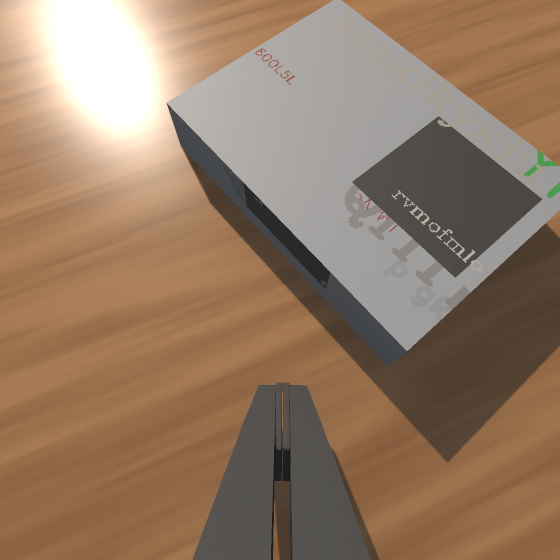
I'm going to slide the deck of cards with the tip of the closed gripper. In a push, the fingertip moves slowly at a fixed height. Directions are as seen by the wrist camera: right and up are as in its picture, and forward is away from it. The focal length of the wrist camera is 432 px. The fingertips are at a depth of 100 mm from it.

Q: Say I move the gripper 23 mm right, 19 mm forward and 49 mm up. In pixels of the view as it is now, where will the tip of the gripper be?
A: (364, 200)

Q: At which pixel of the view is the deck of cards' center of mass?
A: (360, 163)

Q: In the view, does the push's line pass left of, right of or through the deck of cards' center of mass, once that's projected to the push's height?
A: Right of it

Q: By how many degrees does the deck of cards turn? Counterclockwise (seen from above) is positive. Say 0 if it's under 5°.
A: 15

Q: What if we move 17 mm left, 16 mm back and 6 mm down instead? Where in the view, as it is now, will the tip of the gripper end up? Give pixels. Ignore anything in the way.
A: (197, 452)

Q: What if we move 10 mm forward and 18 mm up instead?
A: (282, 316)

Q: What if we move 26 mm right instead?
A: (393, 397)
